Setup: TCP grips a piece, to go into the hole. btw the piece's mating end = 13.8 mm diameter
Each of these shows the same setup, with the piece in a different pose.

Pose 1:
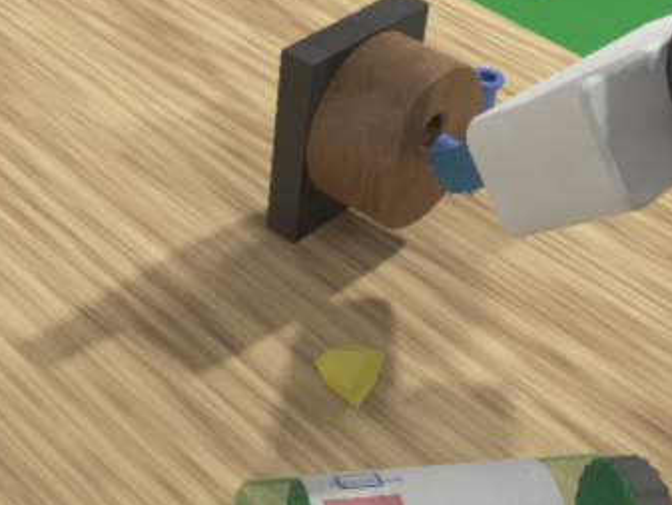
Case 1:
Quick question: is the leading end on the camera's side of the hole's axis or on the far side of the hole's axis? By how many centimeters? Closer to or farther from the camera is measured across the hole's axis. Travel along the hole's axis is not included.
0.48 cm to the far side
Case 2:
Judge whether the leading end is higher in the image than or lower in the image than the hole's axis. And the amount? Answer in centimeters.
0.51 cm lower
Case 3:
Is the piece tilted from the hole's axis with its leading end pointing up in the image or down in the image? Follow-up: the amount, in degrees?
5° up

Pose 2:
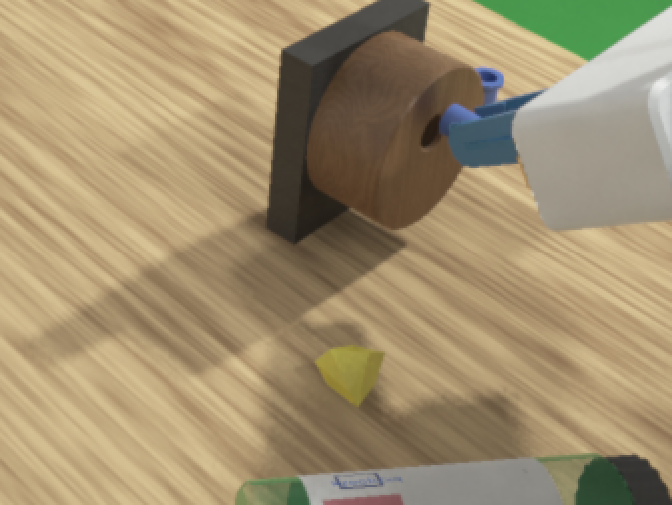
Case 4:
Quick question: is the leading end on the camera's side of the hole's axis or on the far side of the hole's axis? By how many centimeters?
0.16 cm to the camera's side
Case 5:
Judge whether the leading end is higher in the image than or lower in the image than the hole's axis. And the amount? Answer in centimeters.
0.78 cm higher
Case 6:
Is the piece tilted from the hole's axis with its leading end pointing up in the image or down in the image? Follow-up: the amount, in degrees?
3° up

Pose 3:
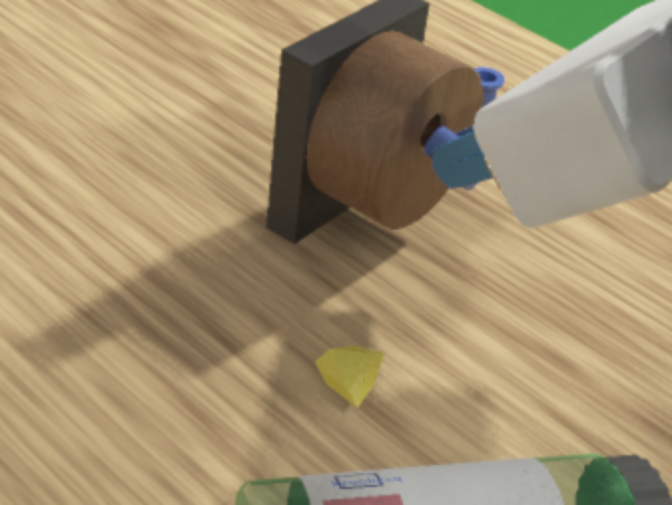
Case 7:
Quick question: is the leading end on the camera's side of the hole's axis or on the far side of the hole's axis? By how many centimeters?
0.04 cm to the far side
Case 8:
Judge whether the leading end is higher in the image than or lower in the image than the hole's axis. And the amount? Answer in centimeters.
0.27 cm lower
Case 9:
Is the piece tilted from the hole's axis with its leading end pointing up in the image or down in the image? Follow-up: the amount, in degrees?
8° up

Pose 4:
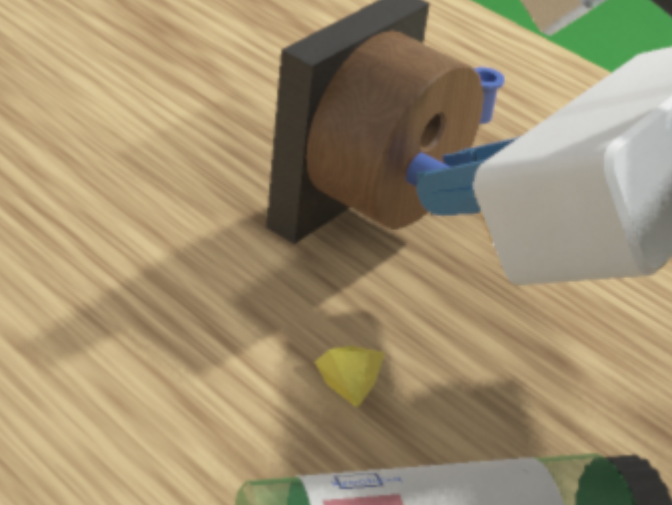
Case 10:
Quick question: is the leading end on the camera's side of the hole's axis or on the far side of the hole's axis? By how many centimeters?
0.28 cm to the camera's side
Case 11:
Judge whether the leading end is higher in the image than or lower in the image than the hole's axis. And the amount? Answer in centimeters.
1.65 cm lower
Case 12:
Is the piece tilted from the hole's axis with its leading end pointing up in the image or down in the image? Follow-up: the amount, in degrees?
1° down

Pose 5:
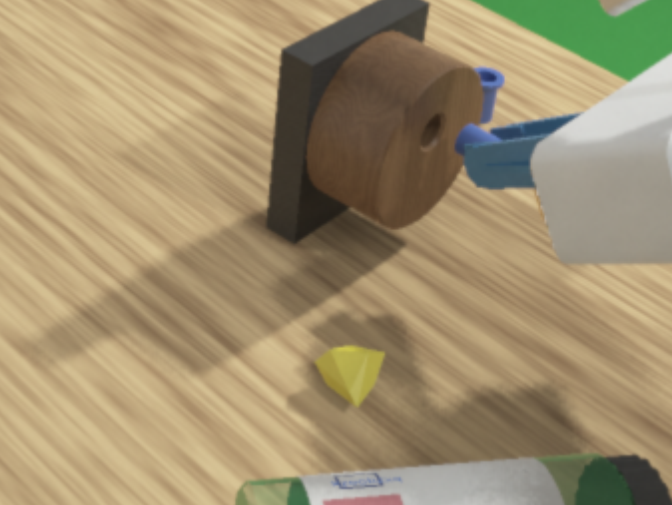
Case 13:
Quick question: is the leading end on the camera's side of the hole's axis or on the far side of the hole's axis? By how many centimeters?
0.81 cm to the far side
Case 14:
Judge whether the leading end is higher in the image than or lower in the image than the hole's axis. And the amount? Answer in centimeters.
0.35 cm higher
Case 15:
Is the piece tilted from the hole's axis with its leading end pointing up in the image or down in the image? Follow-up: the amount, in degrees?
2° up

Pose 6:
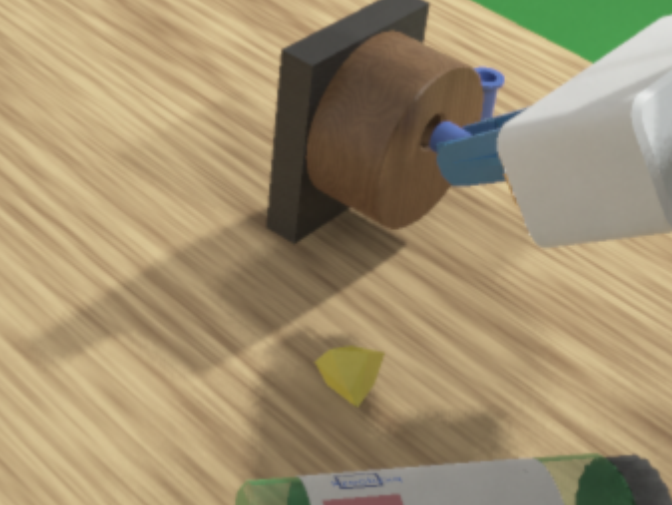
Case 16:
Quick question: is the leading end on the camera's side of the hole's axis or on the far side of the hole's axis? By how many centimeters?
0.59 cm to the camera's side
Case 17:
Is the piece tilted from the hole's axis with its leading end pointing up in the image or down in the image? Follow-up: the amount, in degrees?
3° up

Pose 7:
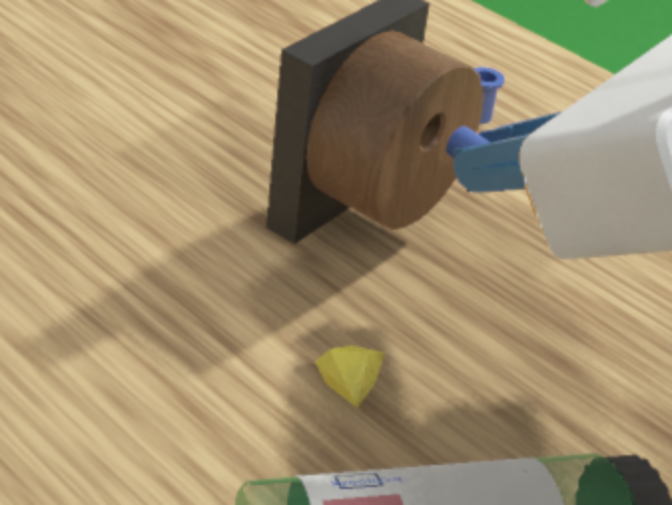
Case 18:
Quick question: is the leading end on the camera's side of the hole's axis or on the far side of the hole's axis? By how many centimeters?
0.14 cm to the far side
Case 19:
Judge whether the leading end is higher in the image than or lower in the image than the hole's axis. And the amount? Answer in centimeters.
0.12 cm higher
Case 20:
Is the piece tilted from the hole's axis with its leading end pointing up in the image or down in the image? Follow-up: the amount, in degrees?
5° up

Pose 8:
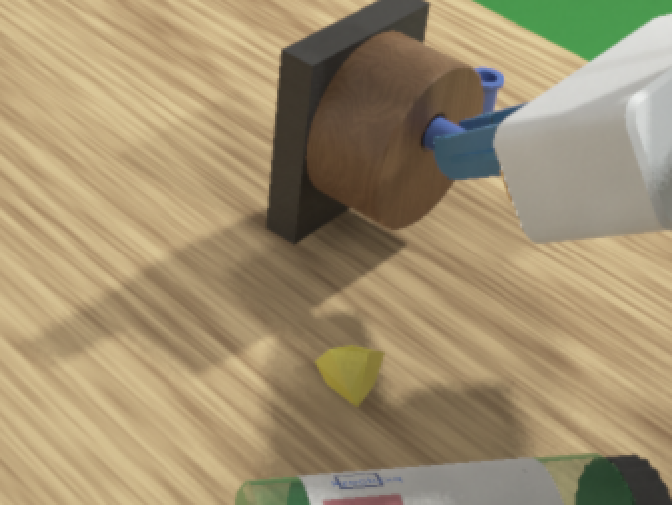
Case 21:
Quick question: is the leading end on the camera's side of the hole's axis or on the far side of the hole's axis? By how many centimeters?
0.00 cm
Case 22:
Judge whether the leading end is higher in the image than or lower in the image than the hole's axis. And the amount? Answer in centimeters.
0.00 cm
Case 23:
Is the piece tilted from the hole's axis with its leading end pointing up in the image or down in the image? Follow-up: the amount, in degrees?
0°
